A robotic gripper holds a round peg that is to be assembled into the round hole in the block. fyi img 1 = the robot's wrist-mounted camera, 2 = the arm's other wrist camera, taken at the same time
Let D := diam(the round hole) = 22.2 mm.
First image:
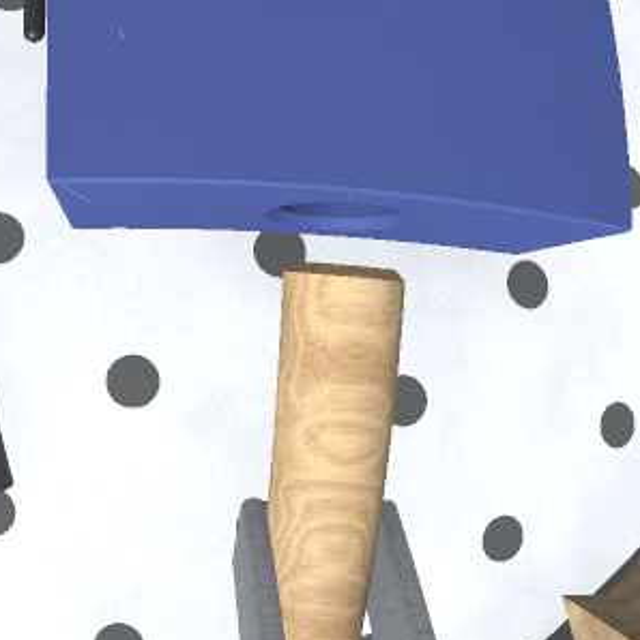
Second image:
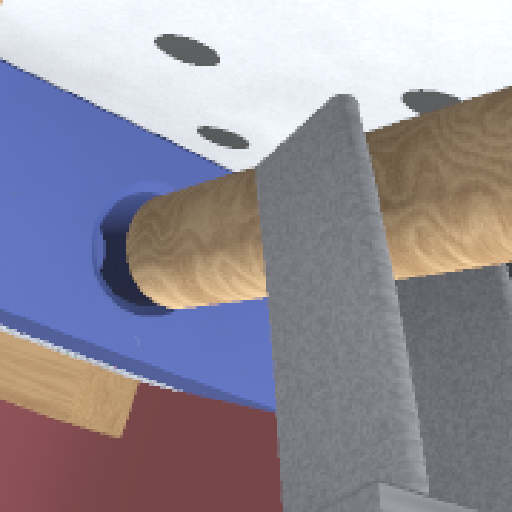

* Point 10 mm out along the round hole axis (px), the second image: (178, 248)
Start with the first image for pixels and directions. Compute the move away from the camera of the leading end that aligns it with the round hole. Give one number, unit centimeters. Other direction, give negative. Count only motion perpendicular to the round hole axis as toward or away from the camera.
0.1
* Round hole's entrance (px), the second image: (152, 248)
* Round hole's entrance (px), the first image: (339, 217)
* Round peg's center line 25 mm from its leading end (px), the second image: (253, 234)
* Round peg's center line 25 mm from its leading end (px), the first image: (334, 407)
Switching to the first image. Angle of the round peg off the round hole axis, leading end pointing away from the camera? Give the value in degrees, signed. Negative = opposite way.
-7
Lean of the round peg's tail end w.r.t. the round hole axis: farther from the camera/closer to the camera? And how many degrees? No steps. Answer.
7° farther
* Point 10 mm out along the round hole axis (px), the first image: (340, 273)
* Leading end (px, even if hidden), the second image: (170, 252)
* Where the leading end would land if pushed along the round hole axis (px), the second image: (148, 252)
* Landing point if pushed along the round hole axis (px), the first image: (344, 216)
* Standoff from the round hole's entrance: 0.8 cm
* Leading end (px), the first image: (344, 264)
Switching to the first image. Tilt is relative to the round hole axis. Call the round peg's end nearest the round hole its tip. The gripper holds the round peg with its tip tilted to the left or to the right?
The tip is tilted to the right.
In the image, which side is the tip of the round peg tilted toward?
Right
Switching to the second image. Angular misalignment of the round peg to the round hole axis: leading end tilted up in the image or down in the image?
Down
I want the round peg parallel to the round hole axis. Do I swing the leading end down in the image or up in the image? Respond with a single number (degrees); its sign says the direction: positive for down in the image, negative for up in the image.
-6
